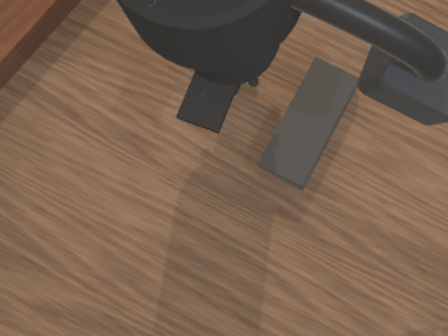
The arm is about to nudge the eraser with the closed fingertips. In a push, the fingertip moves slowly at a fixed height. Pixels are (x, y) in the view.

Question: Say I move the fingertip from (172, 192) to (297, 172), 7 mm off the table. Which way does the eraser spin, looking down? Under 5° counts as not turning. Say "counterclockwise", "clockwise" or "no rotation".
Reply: counterclockwise

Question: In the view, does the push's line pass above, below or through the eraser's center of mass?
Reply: Below it

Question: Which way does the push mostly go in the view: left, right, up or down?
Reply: right
